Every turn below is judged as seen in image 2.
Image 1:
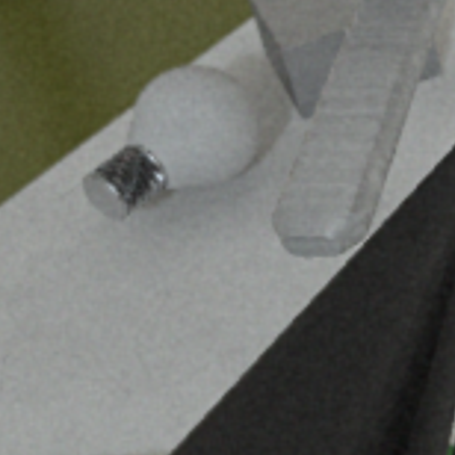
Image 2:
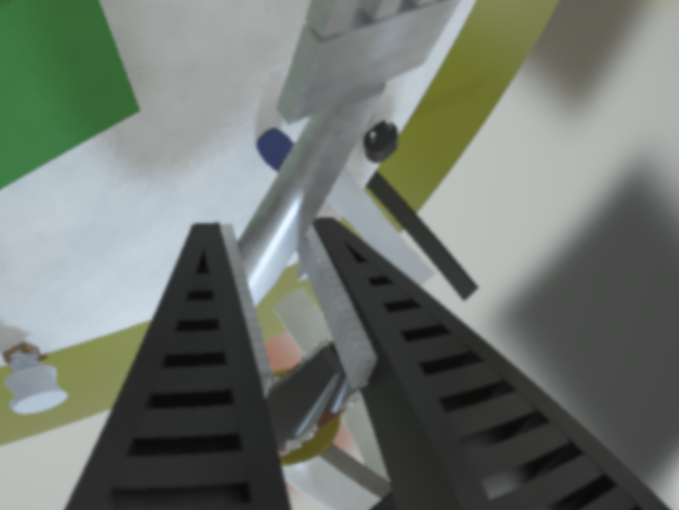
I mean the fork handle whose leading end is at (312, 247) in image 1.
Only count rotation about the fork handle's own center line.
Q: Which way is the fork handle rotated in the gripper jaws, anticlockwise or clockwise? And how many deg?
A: anticlockwise, 24.5 degrees
